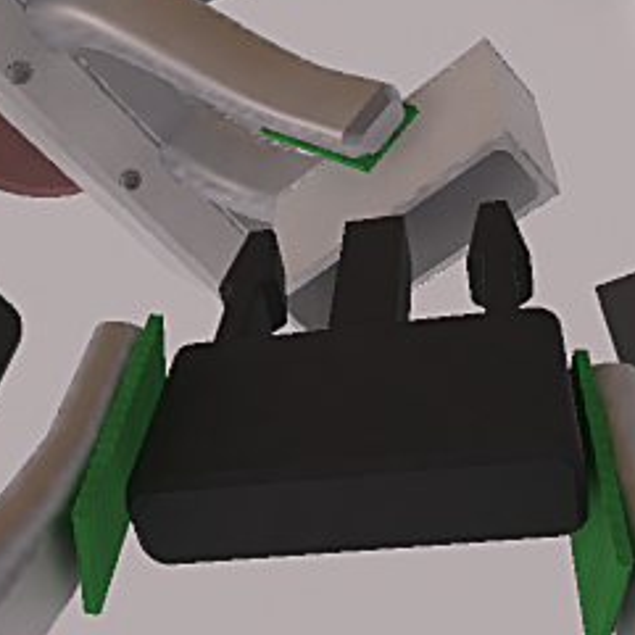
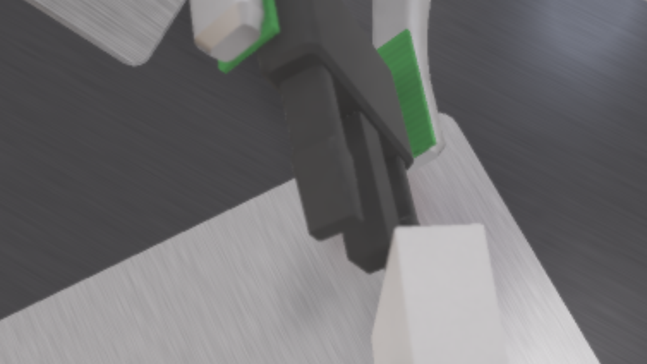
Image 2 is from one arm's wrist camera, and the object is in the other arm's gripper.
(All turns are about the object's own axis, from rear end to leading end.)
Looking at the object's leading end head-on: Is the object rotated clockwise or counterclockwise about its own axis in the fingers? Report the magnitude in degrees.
Clockwise, 13 degrees

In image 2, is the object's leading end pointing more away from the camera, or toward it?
Toward
